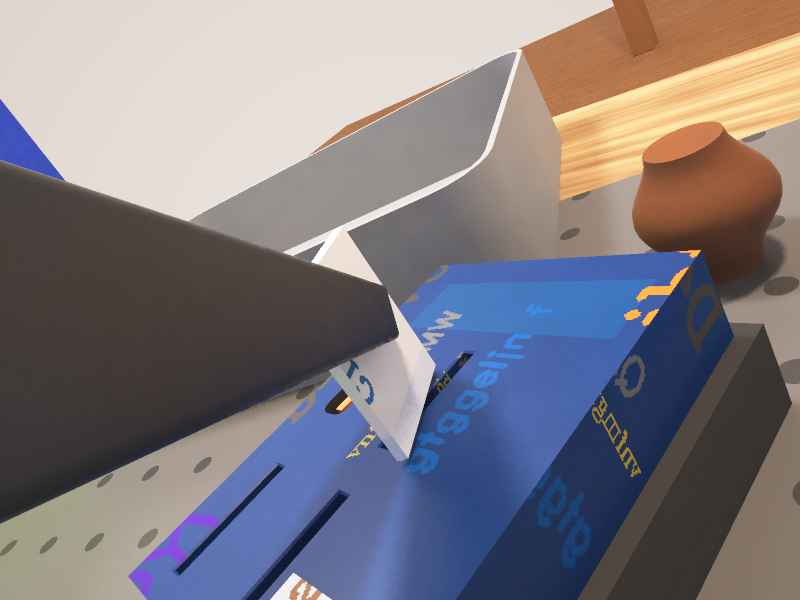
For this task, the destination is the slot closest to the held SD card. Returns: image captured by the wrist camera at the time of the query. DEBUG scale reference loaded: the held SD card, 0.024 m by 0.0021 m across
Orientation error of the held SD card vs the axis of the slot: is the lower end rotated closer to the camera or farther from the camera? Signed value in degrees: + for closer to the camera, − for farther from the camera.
1
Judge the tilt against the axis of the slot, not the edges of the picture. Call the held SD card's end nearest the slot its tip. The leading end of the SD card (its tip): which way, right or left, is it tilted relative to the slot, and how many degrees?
Right, 2°
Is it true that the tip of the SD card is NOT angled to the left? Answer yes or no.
yes
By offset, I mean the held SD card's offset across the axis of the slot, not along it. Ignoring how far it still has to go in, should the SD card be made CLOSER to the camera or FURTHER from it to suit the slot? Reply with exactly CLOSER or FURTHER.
FURTHER
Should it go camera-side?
No.
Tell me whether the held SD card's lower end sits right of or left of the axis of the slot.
Left
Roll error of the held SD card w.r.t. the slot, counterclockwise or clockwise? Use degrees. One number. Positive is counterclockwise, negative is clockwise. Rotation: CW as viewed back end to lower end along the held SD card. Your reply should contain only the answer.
31
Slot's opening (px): (428, 397)
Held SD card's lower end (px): (418, 409)
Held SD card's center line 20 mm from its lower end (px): (356, 321)
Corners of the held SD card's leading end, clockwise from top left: (426, 368), (436, 365), (408, 459), (397, 462)
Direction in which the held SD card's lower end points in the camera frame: [0.52, 0.78, 0.36]
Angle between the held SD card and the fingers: 57°
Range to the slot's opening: 11.8 cm
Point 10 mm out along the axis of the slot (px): (401, 354)
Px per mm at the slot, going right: 5.6
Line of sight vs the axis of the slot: 59°
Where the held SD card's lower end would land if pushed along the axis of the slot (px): (421, 414)
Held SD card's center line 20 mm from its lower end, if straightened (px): (359, 319)
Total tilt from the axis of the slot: 2°
